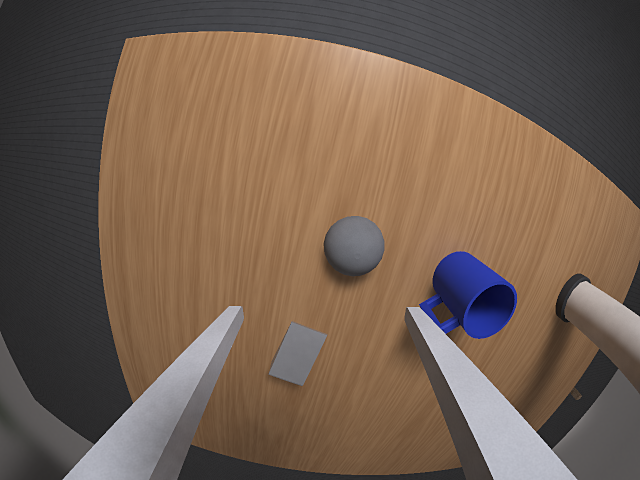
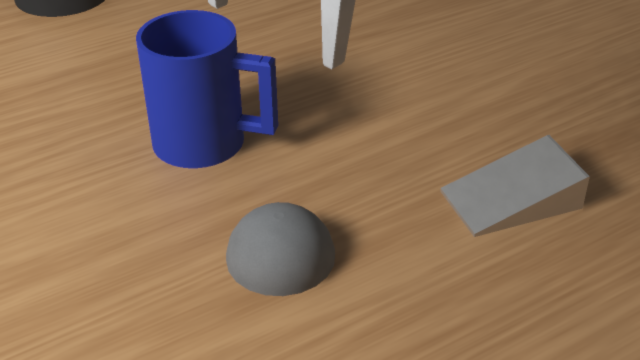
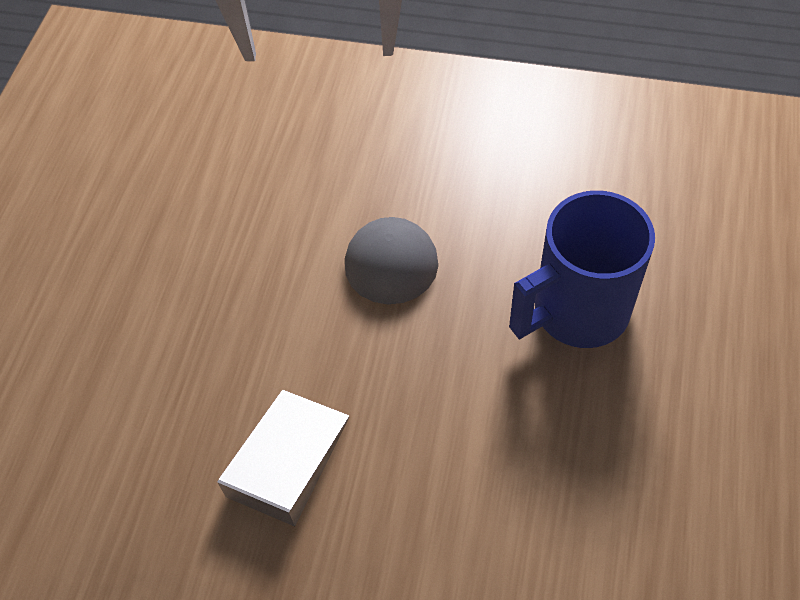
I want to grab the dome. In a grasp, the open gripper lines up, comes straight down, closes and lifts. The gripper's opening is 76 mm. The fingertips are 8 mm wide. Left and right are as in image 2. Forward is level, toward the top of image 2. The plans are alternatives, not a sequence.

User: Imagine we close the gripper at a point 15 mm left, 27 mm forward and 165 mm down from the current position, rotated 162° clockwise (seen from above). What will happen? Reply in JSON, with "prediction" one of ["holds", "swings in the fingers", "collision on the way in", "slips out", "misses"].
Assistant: {"prediction": "slips out"}

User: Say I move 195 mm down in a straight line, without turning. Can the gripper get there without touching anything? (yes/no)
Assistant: no
